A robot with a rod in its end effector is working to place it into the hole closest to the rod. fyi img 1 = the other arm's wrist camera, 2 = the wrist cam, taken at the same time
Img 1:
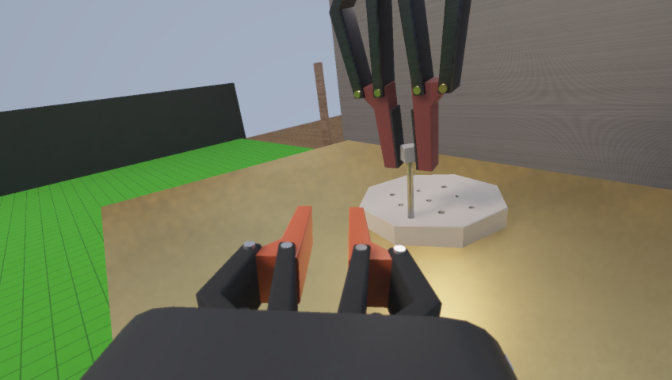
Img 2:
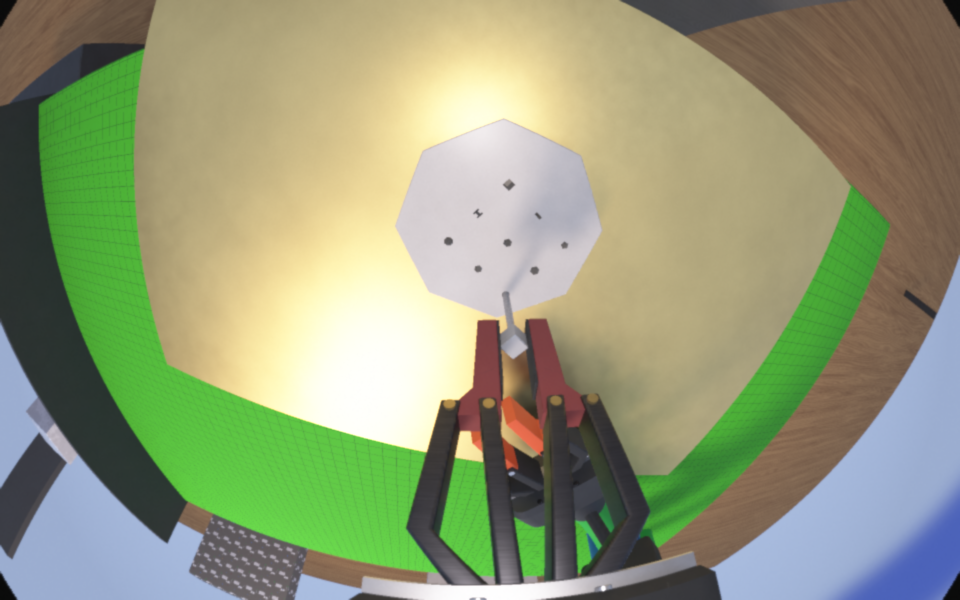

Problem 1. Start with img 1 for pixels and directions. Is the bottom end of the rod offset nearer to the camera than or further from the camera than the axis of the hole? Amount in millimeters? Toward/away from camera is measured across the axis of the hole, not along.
0 mm
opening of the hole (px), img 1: x=410, y=217
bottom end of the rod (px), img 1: x=410, y=216
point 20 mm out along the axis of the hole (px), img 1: x=410, y=191
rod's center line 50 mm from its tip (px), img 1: x=409, y=150
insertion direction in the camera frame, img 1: [0.12, 0.92, 0.37]
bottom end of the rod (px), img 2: x=505, y=295
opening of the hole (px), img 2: x=505, y=294
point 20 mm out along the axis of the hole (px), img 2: x=508, y=311
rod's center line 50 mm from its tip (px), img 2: x=513, y=343
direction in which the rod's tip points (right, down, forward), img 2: [-0.01, -0.48, 0.88]
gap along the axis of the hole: 0 mm
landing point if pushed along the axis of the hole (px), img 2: x=505, y=294
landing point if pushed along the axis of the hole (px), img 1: x=410, y=217
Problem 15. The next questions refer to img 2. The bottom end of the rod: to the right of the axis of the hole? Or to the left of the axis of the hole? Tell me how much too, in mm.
0 mm
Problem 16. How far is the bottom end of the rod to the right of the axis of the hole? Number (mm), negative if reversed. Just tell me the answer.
0
